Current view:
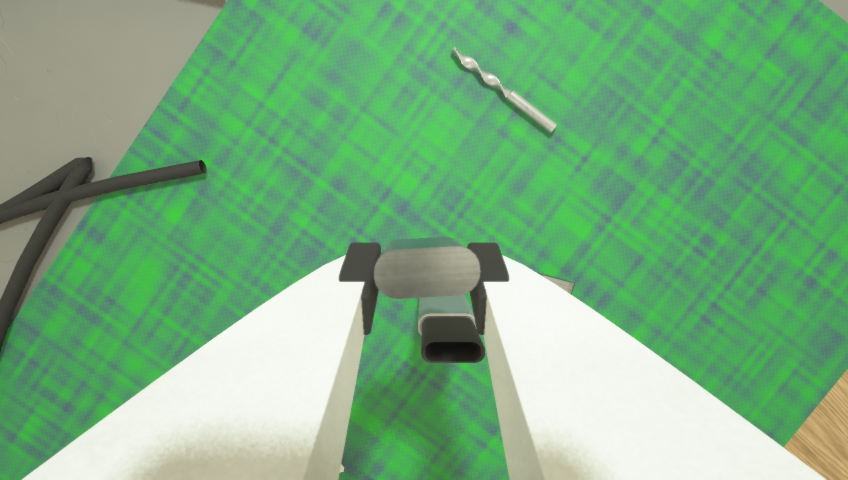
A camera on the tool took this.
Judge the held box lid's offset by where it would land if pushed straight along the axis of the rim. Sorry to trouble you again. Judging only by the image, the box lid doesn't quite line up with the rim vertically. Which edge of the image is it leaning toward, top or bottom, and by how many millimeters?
Top, 26 mm

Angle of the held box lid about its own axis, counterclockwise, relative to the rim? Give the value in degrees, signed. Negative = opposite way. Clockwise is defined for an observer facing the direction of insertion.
+3

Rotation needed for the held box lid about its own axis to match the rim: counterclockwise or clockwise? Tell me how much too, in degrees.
3° clockwise

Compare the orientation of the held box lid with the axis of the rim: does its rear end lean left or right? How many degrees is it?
2° right

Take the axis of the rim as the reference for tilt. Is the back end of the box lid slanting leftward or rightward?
It slants rightward.

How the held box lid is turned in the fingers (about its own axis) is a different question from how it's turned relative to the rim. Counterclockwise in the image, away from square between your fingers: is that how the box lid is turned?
Yes
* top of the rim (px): [453, 351]
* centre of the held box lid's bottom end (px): [423, 257]
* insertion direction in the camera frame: [0.00, -0.07, 1.00]
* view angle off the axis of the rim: 19°
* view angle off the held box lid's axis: 8°
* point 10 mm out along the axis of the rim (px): [455, 365]
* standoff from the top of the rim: 5 mm
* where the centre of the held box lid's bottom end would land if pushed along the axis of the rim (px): [423, 255]
